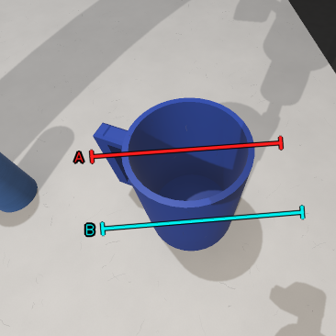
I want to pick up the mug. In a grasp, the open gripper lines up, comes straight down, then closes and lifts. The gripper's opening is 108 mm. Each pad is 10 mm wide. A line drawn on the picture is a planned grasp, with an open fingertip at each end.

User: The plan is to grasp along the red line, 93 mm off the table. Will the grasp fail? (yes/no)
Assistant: no
